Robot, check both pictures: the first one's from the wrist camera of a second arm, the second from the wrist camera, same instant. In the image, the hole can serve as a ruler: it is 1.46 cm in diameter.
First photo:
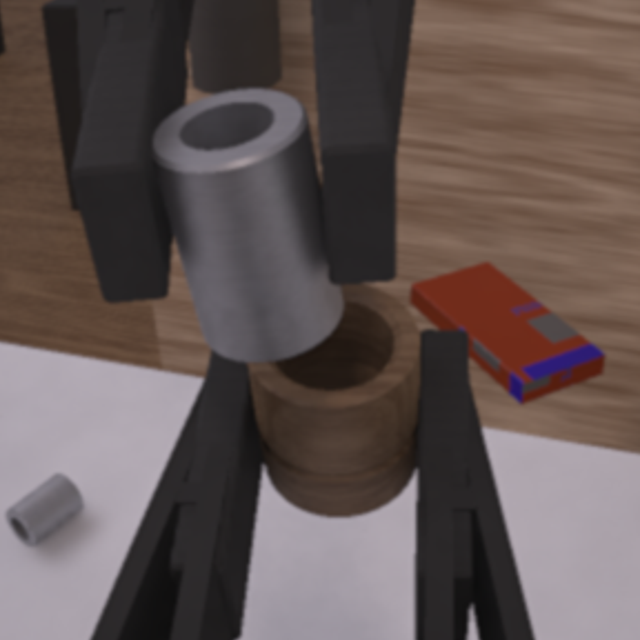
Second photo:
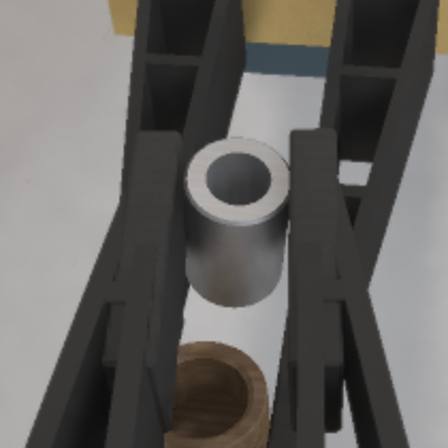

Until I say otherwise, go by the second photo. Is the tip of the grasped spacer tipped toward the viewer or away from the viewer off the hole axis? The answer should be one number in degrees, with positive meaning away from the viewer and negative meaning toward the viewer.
8.1
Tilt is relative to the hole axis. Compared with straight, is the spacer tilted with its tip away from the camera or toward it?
It's tilted with its tip away from the camera.
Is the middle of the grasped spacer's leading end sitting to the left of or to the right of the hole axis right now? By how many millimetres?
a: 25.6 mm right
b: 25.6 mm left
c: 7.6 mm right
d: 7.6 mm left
c
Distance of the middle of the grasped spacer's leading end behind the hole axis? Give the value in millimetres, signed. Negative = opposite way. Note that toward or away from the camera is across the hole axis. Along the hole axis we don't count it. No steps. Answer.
10.8
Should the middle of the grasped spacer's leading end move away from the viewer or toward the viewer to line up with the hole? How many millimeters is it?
Toward, 10.8 mm
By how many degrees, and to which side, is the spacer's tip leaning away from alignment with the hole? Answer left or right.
4.6 degrees, left
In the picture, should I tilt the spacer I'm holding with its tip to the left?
No
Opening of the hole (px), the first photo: (332, 338)
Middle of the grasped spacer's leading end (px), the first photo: (272, 314)
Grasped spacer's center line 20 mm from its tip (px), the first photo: (230, 140)
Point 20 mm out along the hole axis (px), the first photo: (323, 207)
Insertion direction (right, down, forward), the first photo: [-0.01, 0.64, 0.76]
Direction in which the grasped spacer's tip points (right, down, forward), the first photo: [0.10, 0.72, 0.68]
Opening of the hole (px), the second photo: (200, 394)
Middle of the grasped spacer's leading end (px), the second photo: (233, 265)
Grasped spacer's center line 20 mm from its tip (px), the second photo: (238, 185)
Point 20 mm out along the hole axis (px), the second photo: (186, 317)
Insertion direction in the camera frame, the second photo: [0.02, 0.69, 0.73]
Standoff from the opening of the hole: 16.7 mm
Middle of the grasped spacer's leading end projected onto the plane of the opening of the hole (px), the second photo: (241, 331)
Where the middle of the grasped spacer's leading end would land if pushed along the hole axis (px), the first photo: (285, 420)
